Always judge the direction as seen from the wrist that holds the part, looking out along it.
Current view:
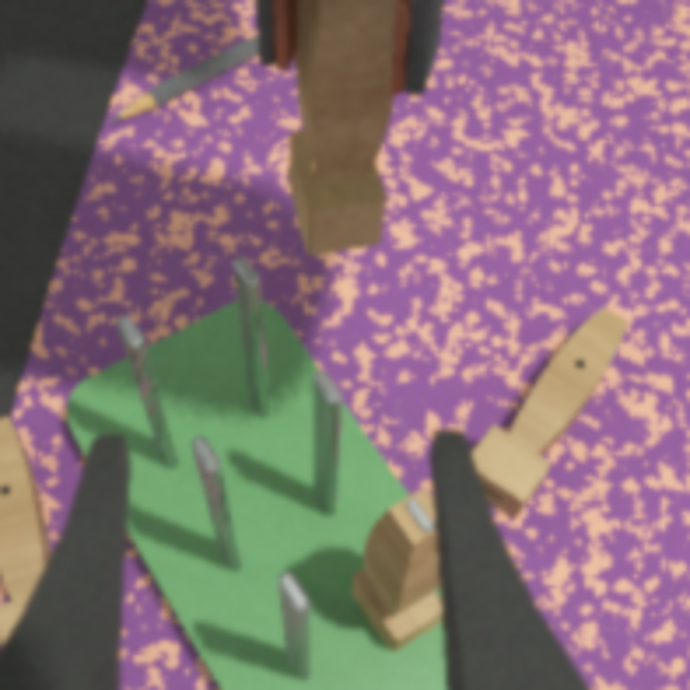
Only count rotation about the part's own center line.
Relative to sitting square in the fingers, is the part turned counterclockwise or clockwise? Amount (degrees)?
counterclockwise, 28 degrees
